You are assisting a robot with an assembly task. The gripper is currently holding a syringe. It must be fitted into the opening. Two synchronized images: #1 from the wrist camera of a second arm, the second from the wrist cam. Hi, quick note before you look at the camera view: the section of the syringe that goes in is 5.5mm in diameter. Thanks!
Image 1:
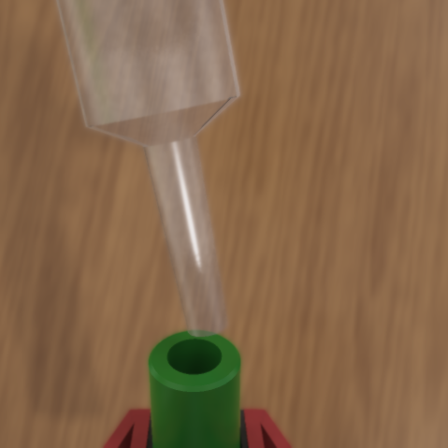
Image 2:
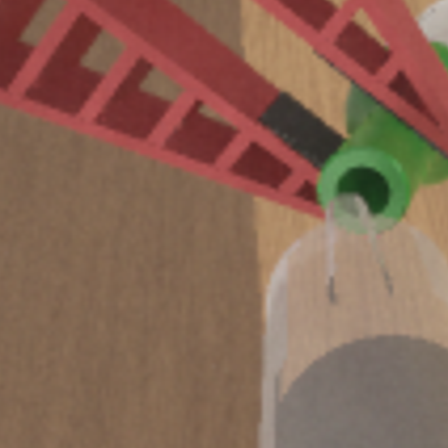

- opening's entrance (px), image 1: (194, 355)
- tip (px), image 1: (208, 327)
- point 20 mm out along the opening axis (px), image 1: (190, 186)
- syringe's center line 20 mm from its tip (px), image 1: (170, 143)
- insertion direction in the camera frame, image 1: [0.02, 0.92, 0.39]
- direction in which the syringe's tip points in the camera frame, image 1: [0.19, 0.97, 0.17]
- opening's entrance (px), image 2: (363, 192)
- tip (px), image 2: (347, 213)
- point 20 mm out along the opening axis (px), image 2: (315, 259)
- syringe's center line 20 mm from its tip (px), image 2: (360, 287)
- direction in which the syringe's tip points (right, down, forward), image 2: [-0.17, -0.31, 0.93]
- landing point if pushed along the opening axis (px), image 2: (354, 202)
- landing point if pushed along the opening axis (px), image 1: (208, 355)

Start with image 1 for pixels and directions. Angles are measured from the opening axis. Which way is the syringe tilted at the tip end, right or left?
Right

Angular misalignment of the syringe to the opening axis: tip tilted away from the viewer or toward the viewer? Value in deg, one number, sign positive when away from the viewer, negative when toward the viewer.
-13

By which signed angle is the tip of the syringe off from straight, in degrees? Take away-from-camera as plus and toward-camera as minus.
-13°

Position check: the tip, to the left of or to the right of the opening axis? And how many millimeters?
2 mm right

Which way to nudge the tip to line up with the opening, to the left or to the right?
left
